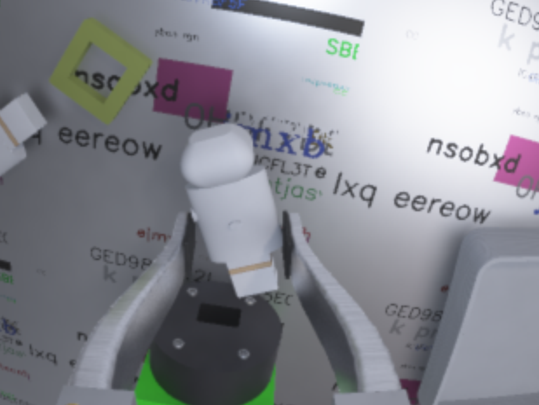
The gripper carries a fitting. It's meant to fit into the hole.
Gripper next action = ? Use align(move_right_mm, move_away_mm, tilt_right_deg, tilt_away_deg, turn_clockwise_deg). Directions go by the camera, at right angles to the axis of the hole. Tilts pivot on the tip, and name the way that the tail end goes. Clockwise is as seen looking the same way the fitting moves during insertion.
align(-15.2, 7.1, 22, -1, 5)
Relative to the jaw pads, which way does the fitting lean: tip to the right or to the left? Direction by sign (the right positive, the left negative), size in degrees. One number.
+15
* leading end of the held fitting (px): [257, 286]
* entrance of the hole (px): [219, 315]
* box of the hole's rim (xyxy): [195, 302, 241, 327]
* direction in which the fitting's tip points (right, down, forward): [0.26, 0.88, 0.39]
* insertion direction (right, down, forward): [-0.11, 0.88, 0.46]
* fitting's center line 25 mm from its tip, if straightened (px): [266, 237]
